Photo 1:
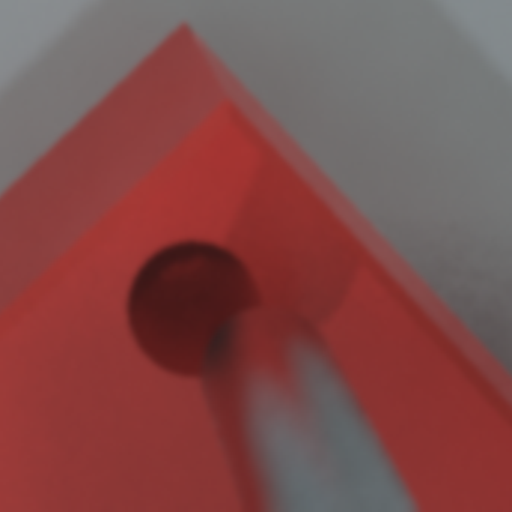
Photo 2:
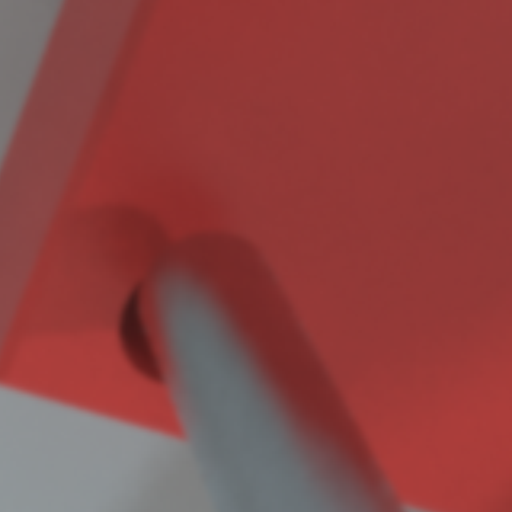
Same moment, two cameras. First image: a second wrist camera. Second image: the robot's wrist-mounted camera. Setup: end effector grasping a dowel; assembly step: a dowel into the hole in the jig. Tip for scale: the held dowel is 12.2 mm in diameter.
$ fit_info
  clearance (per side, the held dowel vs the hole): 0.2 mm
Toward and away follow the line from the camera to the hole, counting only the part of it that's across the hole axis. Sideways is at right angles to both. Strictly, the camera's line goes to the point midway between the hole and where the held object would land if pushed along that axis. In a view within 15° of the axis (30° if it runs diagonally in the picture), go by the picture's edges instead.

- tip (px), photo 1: (269, 378)
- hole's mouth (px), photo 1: (194, 308)
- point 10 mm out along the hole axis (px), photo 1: (210, 351)
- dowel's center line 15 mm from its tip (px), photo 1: (299, 445)
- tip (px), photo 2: (206, 295)
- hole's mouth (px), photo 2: (184, 324)
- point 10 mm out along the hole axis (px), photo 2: (205, 359)
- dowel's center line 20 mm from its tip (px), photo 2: (246, 382)
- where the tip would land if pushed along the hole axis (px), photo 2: (186, 264)
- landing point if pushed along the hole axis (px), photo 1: (251, 337)

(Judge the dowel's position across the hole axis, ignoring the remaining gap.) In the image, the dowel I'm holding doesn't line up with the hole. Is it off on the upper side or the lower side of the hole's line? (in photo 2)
upper

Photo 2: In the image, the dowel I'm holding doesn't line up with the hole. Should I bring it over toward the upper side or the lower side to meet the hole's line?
lower

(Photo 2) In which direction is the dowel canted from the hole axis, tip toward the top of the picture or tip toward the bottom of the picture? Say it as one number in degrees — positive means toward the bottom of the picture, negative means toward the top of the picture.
-2

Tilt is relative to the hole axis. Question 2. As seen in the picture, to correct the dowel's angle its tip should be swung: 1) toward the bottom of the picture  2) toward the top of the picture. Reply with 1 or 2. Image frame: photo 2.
1

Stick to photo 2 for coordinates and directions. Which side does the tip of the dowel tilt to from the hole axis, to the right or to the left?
right

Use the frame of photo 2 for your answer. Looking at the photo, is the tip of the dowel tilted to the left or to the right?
To the right.
